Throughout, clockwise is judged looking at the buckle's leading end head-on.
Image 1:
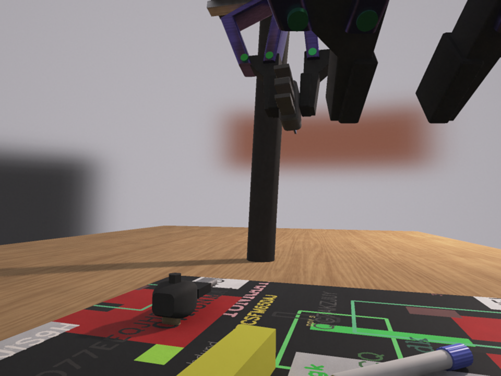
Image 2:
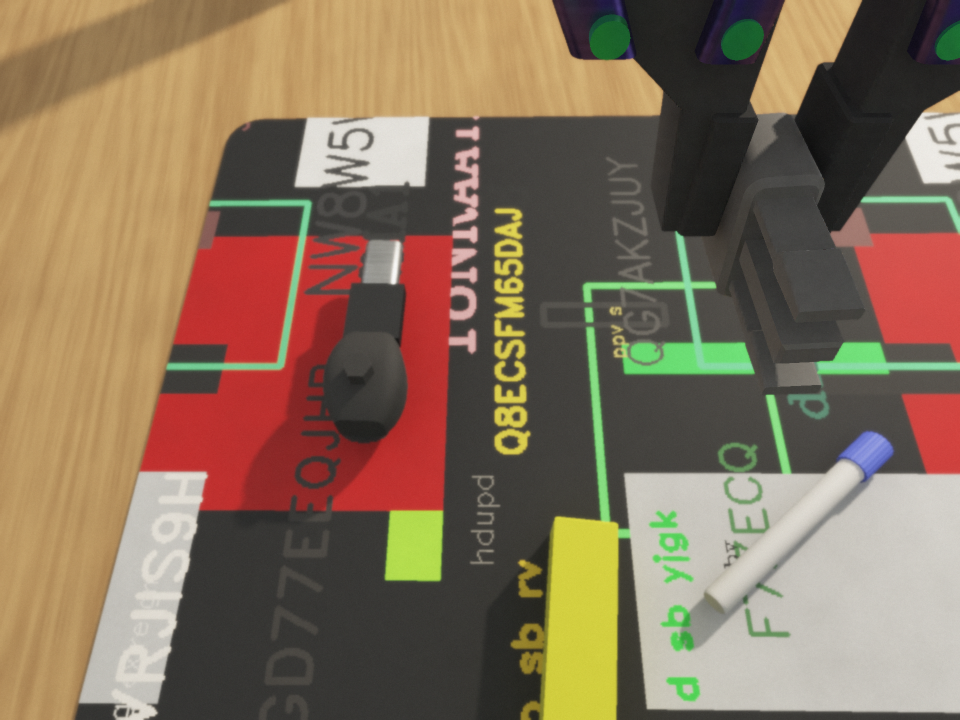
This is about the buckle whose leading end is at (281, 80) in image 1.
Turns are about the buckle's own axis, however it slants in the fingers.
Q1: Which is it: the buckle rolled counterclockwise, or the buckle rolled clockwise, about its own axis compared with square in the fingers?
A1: counterclockwise
